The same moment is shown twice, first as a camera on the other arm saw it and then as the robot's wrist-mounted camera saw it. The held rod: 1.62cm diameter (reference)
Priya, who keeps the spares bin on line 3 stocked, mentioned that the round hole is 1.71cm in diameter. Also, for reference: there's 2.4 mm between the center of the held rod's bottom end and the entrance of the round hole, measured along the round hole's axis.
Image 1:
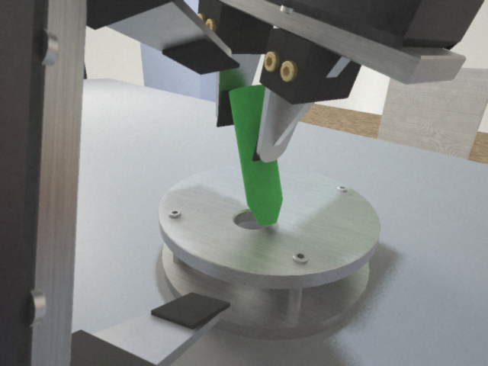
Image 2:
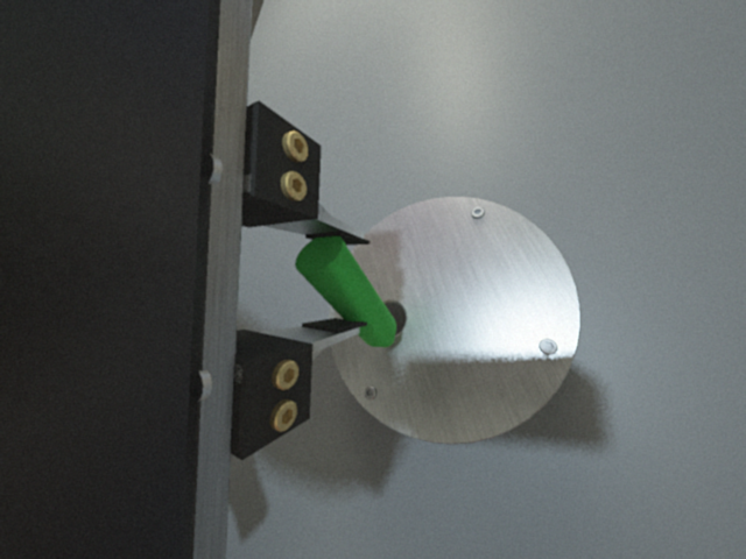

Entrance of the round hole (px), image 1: [252, 218]
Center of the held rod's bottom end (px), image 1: [268, 222]
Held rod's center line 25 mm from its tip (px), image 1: [259, 168]
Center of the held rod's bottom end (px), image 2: [386, 339]
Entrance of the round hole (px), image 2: [388, 318]
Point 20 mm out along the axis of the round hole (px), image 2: [368, 310]
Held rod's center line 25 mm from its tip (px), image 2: [364, 311]
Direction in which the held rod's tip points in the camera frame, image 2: [0.38, 0.61, 0.70]
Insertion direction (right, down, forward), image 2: [0.47, 0.31, 0.83]
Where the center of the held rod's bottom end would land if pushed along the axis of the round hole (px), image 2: [388, 339]
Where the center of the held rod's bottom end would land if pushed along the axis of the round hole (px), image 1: [267, 227]

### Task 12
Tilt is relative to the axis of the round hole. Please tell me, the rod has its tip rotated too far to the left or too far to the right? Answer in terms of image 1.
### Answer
Too far to the right.

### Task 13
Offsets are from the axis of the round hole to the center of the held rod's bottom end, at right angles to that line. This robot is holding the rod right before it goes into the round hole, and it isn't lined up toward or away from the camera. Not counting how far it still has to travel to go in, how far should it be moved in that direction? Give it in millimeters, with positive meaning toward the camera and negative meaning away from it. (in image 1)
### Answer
-6.4 mm

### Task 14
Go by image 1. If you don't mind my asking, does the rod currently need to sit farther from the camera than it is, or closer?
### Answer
farther

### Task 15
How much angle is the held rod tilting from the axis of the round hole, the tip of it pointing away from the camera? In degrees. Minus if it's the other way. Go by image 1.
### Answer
-15

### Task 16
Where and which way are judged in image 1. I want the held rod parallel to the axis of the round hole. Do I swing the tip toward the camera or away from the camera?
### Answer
Away
